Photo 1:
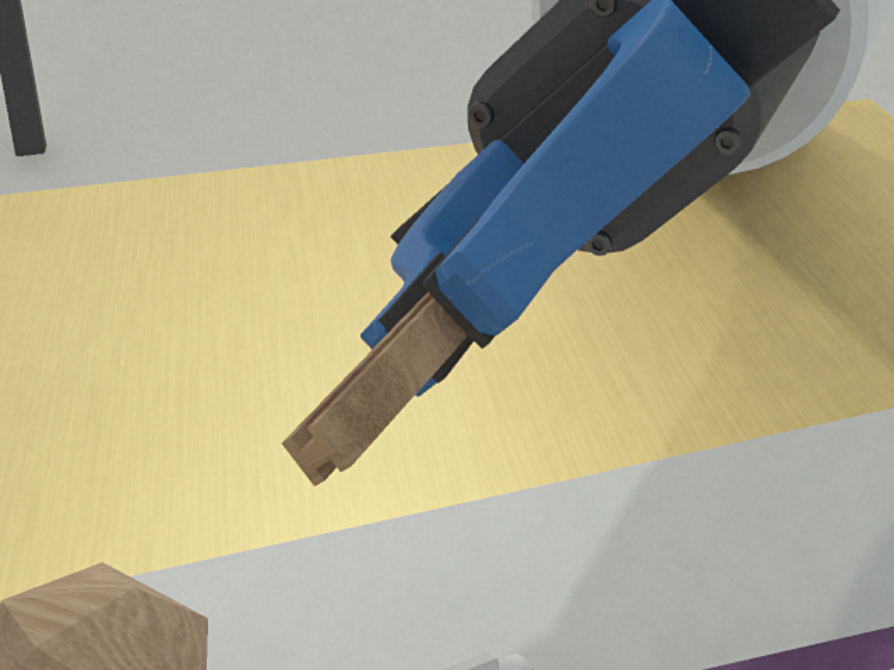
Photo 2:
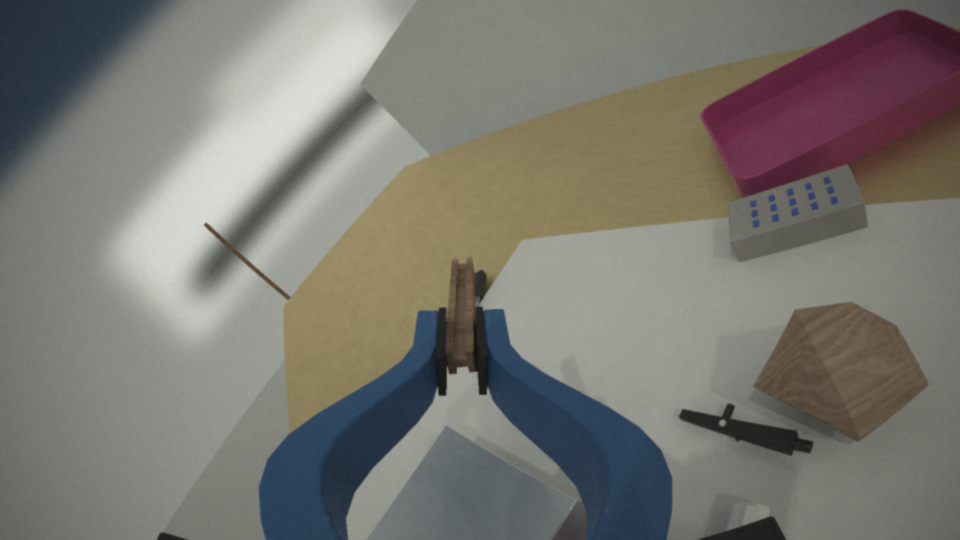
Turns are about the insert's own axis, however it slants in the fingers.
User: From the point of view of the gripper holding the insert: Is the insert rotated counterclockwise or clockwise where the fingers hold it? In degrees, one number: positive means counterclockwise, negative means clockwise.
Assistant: +7
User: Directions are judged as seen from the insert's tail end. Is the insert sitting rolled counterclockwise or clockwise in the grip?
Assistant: counterclockwise
